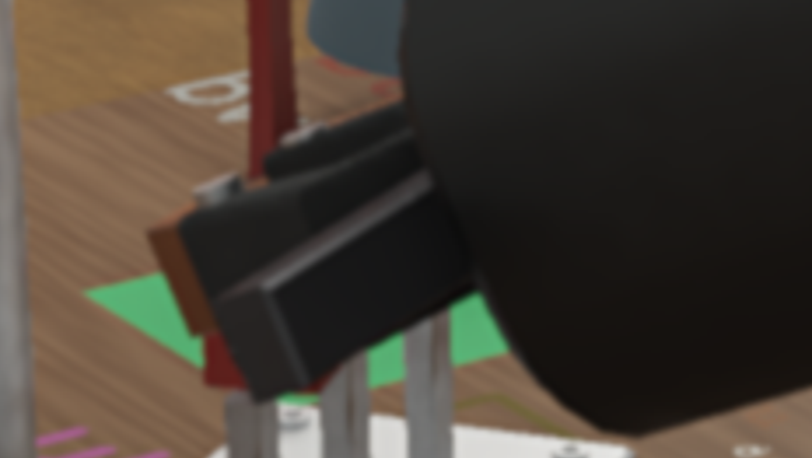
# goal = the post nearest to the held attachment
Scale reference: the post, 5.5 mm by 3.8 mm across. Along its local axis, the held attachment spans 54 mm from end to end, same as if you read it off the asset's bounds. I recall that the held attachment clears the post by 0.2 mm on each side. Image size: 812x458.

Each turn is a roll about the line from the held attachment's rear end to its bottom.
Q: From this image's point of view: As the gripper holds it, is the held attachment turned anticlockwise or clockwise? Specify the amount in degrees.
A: anticlockwise, 12 degrees
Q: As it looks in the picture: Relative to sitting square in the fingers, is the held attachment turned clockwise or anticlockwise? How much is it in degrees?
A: anticlockwise, 12 degrees
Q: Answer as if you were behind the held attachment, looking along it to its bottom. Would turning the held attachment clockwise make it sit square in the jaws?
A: yes
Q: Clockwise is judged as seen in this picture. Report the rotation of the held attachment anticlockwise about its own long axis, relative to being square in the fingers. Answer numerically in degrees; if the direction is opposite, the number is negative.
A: +12
